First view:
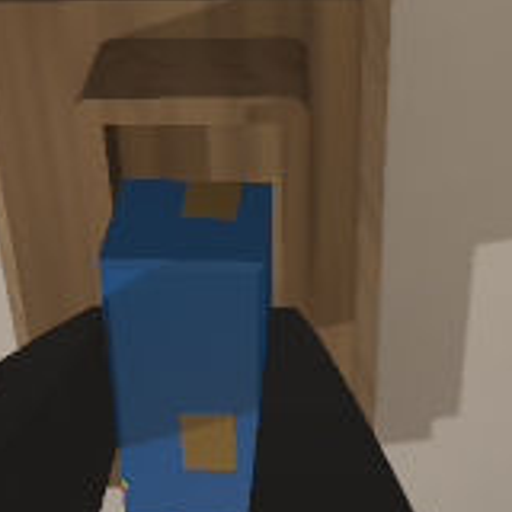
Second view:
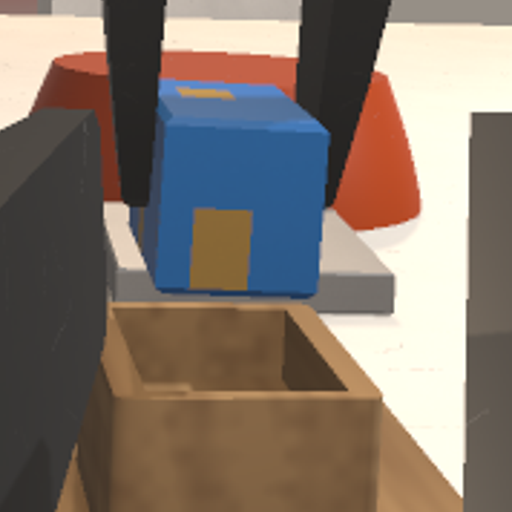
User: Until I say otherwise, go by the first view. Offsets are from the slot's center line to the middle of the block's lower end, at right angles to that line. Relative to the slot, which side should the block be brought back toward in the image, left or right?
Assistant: Left
